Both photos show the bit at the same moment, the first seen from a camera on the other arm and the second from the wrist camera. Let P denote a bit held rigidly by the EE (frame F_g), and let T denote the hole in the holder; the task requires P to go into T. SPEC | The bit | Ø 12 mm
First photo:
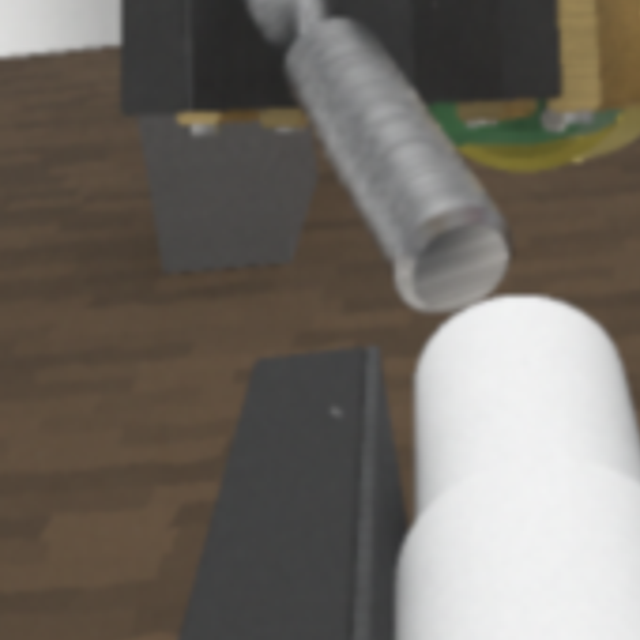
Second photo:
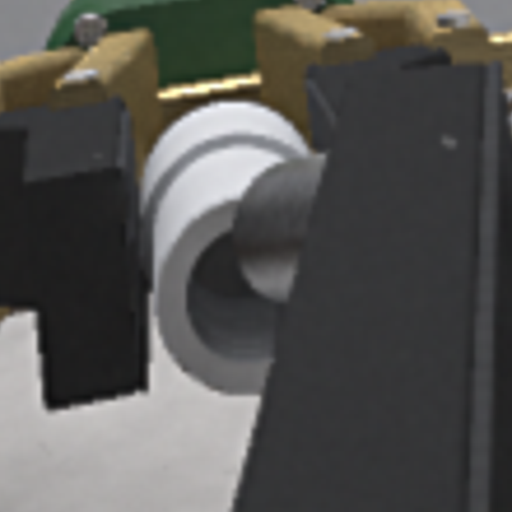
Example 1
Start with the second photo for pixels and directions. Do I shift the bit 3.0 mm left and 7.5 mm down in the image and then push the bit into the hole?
No. Swing the bit's back end 17 degrees left and 13 degrees down in the image, pivoting on its leading end. Then make that move, and push it straight in.
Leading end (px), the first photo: (460, 267)
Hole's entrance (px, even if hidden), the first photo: (519, 387)
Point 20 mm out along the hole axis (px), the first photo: (503, 271)
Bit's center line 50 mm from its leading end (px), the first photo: (310, 27)
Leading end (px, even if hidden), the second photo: (291, 231)
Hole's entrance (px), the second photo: (251, 293)
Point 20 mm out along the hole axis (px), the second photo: (264, 357)
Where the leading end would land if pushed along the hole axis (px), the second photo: (283, 209)
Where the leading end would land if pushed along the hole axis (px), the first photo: (464, 322)
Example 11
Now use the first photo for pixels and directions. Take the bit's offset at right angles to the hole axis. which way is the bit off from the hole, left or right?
left
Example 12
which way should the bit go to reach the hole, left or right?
right
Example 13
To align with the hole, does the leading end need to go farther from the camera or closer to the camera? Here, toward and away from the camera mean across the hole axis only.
Farther
